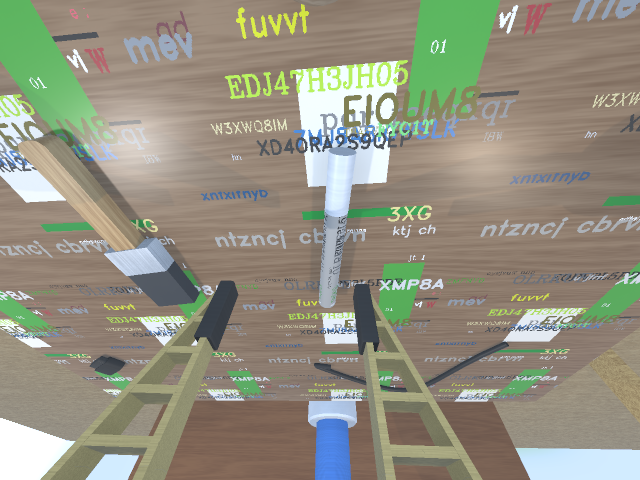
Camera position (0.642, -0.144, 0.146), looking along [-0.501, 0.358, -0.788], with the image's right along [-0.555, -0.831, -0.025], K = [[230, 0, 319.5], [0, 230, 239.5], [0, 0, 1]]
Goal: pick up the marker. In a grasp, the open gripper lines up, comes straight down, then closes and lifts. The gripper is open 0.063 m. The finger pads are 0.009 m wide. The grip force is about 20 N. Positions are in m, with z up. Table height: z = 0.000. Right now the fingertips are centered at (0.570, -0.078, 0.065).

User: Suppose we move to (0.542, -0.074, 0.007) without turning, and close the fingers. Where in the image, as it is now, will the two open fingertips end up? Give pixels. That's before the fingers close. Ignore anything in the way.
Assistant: (281, 252) and (359, 254)

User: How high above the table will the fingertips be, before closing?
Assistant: 0.007 m

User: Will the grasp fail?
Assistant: No.
